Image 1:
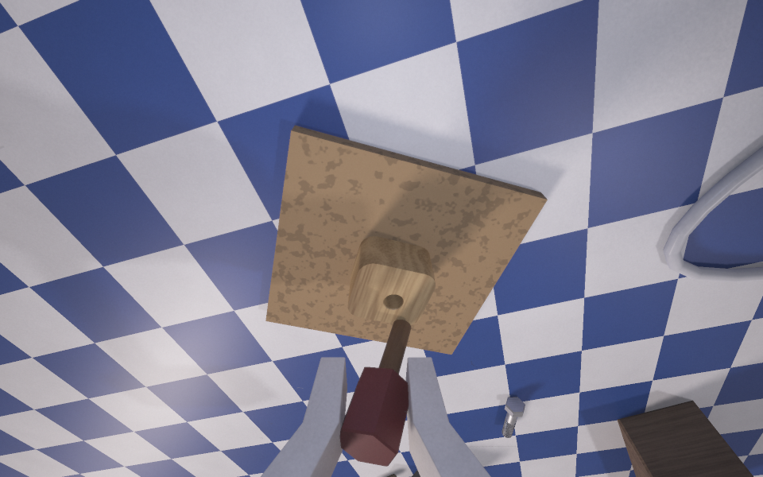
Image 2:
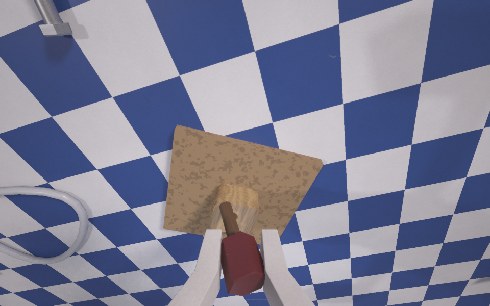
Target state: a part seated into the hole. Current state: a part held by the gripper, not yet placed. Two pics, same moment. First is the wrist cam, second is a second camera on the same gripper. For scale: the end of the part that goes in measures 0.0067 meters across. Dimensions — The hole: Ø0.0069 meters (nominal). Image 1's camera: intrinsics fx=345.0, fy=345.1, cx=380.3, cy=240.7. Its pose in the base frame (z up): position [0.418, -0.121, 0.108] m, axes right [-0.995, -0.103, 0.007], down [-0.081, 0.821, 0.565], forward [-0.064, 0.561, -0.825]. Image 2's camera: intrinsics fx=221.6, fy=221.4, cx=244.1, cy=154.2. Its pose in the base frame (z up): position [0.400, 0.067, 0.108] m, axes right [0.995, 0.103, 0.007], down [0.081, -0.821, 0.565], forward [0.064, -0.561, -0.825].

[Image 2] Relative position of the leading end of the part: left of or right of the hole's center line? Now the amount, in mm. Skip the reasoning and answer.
4.2 mm left
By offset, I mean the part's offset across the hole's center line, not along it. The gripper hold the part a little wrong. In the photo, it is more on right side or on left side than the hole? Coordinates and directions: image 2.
Left side
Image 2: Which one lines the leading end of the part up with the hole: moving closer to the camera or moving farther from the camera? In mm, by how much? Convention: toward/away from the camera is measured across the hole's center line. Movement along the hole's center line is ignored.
10.3 mm farther
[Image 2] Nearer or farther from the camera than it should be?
nearer
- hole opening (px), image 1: [393, 302]
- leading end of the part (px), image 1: [402, 325]
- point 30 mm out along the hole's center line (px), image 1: [397, 379]
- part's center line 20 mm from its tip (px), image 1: [388, 371]
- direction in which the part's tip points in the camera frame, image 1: [0.27, -0.54, 0.80]
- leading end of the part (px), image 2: [225, 205]
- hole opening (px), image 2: [231, 216]
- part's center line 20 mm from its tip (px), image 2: [233, 235]
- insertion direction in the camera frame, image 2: [-0.01, -0.56, 0.83]
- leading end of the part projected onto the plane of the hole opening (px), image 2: [225, 204]
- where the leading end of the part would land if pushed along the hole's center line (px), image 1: [402, 323]
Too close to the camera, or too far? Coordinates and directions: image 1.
Too far.
